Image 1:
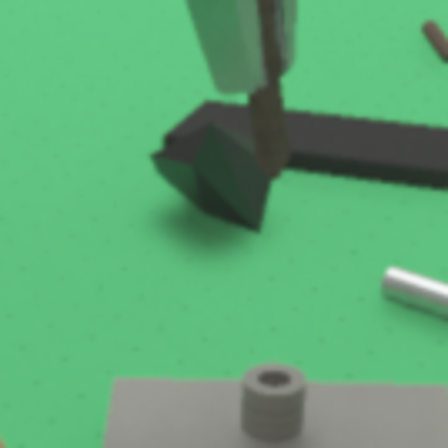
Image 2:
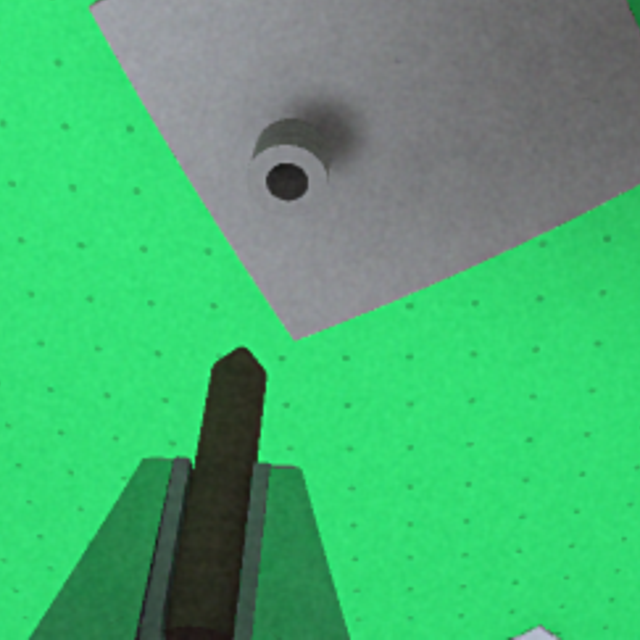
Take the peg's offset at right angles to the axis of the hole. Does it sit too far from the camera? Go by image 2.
Yes.

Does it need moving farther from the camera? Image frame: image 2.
No.

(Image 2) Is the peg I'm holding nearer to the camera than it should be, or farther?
It's farther than it should be.

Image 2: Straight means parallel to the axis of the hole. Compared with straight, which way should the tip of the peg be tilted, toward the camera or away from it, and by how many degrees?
Away from the camera, 10.6°

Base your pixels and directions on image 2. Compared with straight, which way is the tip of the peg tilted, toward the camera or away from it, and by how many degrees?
Toward the camera, 10.6°

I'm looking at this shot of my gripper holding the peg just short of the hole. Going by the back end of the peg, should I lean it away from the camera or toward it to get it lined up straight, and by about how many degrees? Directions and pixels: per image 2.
Toward the camera, 10.6°

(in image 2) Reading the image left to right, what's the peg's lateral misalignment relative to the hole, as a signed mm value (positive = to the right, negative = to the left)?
-1.2 mm

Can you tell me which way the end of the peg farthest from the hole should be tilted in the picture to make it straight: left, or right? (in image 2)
Left

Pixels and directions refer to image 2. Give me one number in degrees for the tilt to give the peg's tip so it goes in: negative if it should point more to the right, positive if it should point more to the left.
-2.2°

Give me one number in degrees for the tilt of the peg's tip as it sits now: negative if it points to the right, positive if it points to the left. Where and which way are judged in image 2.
+2.2°
